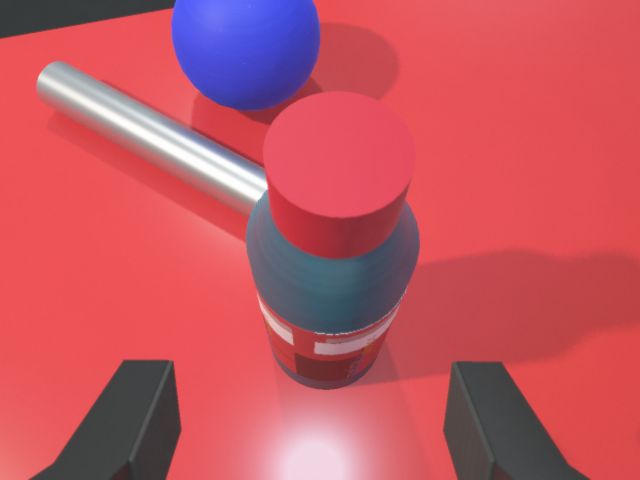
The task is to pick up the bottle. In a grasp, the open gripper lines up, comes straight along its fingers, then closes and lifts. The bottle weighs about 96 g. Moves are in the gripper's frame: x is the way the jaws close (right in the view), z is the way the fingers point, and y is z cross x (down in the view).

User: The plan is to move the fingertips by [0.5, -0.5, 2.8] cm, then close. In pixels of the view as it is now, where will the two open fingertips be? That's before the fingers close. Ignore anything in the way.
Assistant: [224, 298] and [442, 299]

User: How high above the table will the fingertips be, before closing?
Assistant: 7.9 cm

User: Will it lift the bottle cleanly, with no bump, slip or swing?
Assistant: No.
